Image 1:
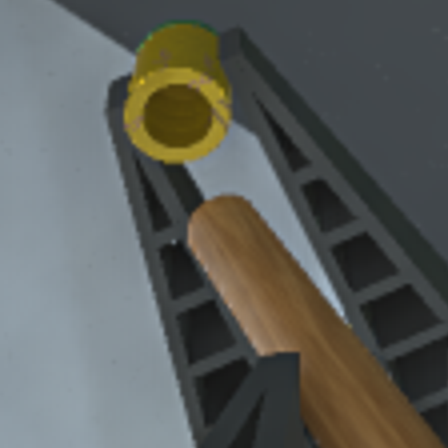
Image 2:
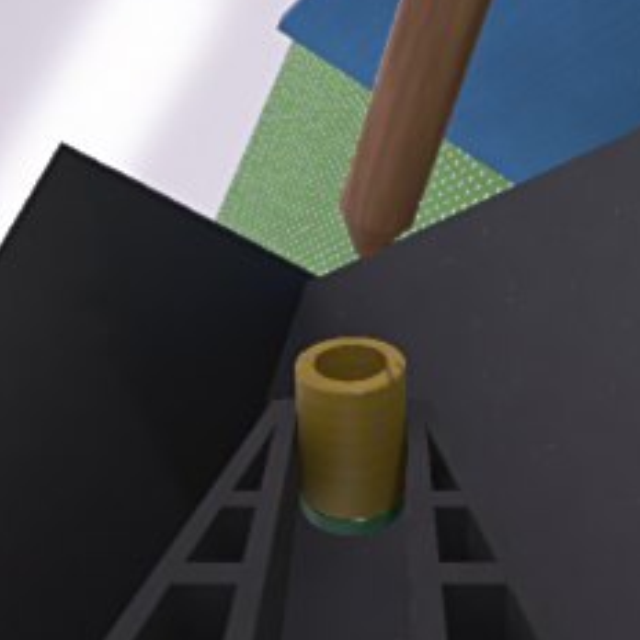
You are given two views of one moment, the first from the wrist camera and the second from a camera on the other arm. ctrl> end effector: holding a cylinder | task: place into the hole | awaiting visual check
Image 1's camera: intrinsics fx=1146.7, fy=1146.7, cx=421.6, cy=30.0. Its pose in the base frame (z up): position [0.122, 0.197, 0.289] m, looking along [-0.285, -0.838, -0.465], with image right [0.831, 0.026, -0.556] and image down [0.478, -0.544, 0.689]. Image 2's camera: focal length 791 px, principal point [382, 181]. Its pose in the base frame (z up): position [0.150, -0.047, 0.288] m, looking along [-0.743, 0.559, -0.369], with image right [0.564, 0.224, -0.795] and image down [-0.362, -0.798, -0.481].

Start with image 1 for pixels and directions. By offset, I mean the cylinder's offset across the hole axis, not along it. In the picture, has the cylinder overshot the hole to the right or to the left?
It has overshot to the right.
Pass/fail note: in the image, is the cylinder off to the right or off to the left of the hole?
Off to the right
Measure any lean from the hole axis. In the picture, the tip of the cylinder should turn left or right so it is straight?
right
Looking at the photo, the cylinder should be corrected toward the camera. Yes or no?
Yes
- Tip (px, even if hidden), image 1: [209, 208]
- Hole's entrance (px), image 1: [178, 116]
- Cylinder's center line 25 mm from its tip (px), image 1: [259, 278]
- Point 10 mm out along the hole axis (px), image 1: [175, 138]
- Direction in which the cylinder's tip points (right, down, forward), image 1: [-0.46, -0.30, 0.84]
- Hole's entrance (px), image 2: [350, 362]
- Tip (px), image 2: [362, 252]
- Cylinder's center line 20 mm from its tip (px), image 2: [399, 139]
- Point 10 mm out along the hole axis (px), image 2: [349, 311]
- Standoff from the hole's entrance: 24.4 mm
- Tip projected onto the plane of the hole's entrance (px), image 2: [365, 388]
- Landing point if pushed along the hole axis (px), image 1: [212, 148]
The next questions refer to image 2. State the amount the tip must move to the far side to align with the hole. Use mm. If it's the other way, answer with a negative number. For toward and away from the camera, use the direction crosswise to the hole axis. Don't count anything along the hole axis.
8.9
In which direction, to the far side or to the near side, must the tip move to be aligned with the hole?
Far side
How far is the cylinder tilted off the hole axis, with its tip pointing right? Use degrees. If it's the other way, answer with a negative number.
-16.9
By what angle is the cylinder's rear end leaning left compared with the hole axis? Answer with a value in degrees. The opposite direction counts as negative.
-16.9
